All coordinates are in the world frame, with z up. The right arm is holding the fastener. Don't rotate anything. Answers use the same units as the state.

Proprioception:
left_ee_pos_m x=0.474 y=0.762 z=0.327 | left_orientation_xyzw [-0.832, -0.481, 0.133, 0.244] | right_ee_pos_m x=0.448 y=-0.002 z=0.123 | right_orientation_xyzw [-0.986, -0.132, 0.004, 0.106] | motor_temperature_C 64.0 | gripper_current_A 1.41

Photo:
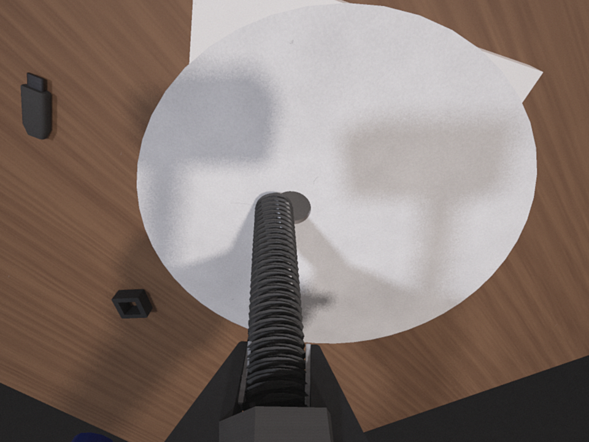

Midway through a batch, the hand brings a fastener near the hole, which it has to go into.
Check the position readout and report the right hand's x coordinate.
0.448 m
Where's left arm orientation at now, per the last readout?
[-0.832, -0.481, 0.133, 0.244]
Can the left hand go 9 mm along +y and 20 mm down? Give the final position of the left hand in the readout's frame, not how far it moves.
x=0.474 y=0.771 z=0.307
